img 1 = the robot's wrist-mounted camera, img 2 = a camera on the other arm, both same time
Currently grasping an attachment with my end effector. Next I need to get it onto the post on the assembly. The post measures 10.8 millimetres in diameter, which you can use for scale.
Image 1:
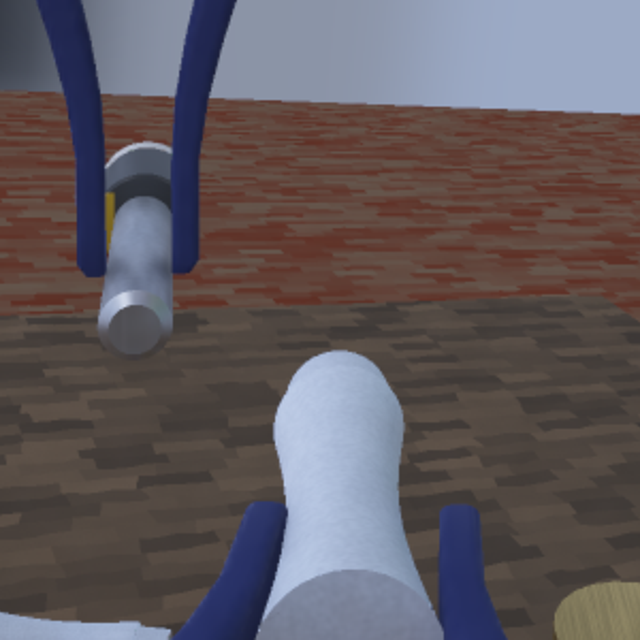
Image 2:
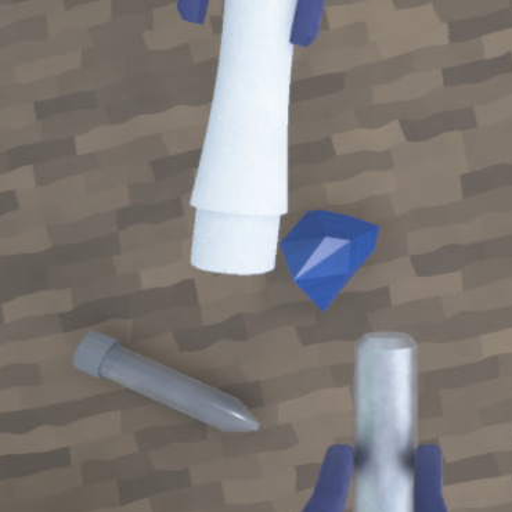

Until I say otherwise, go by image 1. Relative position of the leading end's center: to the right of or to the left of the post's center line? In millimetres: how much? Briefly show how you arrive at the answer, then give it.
Leading end at (338, 402), post at (134, 329)
Gap along the axis ≈ 11.1 mm
Pushed straight on, it lands at (328, 369)
Its miss has a component of 188.1 px to the right
Scale that way ≈ 6.88 px/mm
Offset = 188.1 / 6.88 = 27.3 mm
Answer: 27.3 mm right
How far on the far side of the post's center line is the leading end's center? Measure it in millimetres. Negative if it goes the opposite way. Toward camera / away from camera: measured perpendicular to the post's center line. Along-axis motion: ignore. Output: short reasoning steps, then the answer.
Image 1: leading end at (338, 402), post at (134, 329)
Image 2: leading end at (232, 265), post at (385, 334)
Let g be the gap along the axis, d the offset away from image 1's camera, and s the offset to the right in image 1
s ≈ 27.3 mm
In image 1 it looks 9.2 mm out along the axis: 0.37 g + 0.91 d - 0.18 s = 9.2
In image 2 it looks 12.4 mm out along the axis: 0.99 g + 0.16 d - 0.01 s = 12.4
Solving: g = 11.0 mm, d = 11.0 mm
Answer: 11.0
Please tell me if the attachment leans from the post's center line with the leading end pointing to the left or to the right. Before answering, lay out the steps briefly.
Leading end at (338, 402)
50 mm back along its center line: (345, 568)
If it were straight, that would be at (399, 613)
The difference has a component of 49.1 px to the left
At about 9.78 px/mm, that's 49.1 / 9.78 = 5.0 mm
Its rear end leans asin(5.0 / 50) = 6° that way, so its leading end points to the right
Answer: Right
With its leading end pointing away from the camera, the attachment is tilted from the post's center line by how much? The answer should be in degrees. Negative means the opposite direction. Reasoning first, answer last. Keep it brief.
Leading end at (338, 402)
50 mm back along its center line: (345, 568)
If it were straight, that would be at (399, 613)
The difference has a component of 51.4 px nearer to the camera
At about 8.9 px/mm, that's 51.4 / 8.9 = 5.8 mm
Its rear end leans asin(5.8 / 50) = 7° that way, so its leading end points further from the camera
Answer: 7
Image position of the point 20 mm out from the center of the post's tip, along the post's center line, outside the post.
(130, 388)
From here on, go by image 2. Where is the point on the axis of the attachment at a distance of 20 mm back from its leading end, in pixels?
(244, 156)
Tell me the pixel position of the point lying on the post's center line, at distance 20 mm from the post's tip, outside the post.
(386, 217)
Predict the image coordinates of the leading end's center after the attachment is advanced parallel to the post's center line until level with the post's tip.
(231, 327)
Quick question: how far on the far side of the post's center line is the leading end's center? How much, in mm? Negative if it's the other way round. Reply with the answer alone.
12.0
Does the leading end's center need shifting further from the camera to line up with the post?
No
